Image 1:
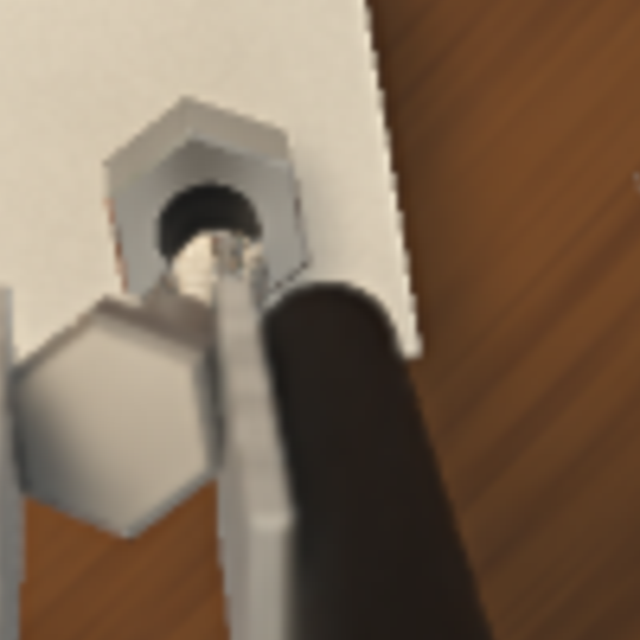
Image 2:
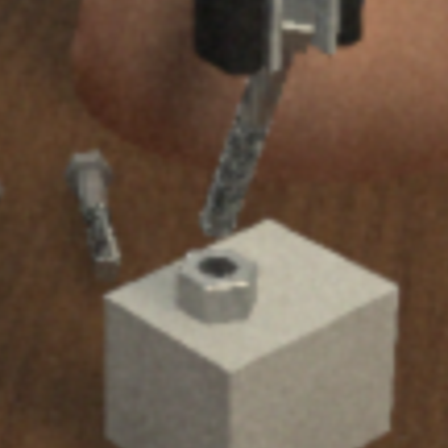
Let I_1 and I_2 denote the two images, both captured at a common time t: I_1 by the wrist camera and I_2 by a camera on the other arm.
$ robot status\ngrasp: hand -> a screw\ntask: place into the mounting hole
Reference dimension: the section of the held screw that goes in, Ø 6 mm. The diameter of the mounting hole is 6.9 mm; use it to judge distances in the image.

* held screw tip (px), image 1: (224, 276)
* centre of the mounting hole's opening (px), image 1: (208, 232)
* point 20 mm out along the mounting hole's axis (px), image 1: (225, 353)
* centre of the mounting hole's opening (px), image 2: (217, 266)
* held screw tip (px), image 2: (215, 228)
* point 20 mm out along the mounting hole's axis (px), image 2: (219, 163)
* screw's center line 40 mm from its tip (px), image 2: (284, 28)
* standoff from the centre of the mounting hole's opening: 7.8 mm
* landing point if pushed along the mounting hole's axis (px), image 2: (214, 267)
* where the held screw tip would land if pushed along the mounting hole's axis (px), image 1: (217, 232)
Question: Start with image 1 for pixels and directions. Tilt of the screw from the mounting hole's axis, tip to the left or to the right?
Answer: right
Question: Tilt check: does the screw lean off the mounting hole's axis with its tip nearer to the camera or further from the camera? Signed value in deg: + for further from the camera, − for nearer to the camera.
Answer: 14
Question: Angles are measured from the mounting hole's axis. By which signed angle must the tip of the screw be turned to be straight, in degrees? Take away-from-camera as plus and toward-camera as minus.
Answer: -14°
